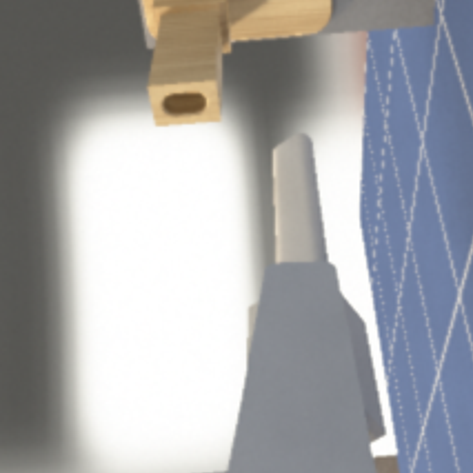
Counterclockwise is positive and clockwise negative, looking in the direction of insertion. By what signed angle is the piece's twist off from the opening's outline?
+30°
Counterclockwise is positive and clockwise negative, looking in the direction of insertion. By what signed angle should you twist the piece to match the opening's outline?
-30°
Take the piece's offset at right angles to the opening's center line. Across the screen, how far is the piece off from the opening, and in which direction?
24 mm to the right
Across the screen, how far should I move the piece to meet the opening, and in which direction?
24 mm to the left
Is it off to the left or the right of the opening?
right
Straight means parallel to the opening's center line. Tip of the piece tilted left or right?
Right
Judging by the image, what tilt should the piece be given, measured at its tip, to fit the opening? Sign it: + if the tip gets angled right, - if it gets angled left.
-2°
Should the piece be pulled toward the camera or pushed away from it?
pulled
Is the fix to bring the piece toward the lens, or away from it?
Toward the lens, 6 mm.
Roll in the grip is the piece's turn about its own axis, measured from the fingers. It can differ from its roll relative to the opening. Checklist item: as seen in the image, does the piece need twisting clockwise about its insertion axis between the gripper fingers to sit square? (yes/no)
Yes
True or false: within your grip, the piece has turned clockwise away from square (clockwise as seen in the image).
False
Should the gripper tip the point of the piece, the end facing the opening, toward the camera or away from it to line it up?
Toward the camera
